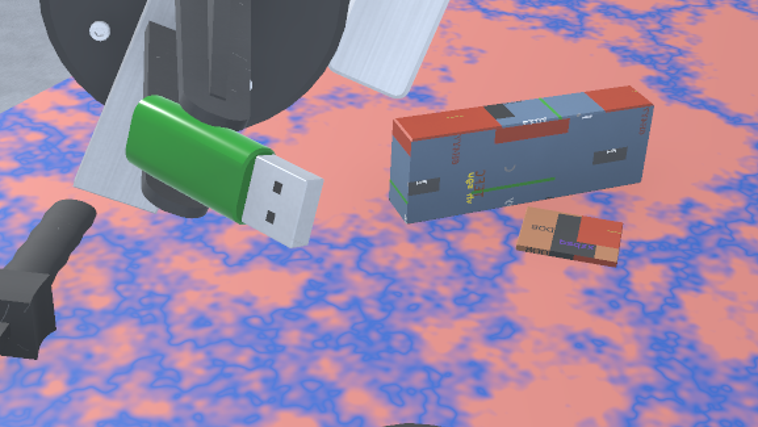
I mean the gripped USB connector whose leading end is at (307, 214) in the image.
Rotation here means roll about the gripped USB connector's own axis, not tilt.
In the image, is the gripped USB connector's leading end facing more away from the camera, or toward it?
Toward
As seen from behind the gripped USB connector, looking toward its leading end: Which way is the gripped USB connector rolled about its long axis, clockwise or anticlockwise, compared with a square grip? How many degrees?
Clockwise, 3°
